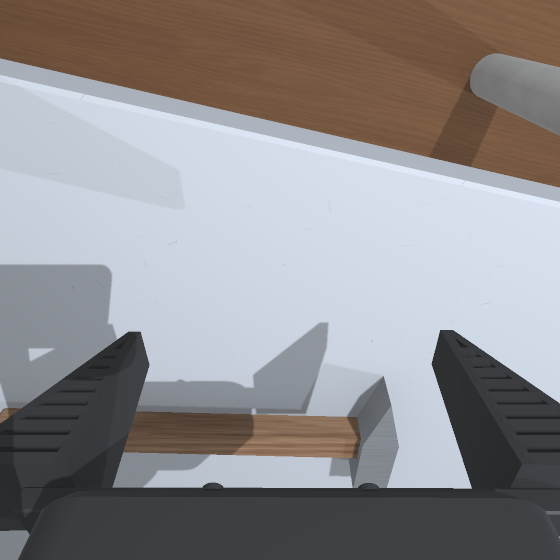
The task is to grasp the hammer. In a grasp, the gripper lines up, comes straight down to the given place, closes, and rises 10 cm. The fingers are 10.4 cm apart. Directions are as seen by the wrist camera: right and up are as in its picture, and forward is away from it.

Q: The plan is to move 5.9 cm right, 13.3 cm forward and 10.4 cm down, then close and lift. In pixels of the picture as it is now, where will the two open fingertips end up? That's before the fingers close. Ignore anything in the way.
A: (294, 468) and (448, 468)

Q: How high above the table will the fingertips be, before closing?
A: 0.5 cm

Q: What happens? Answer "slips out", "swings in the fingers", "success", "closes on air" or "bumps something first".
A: success
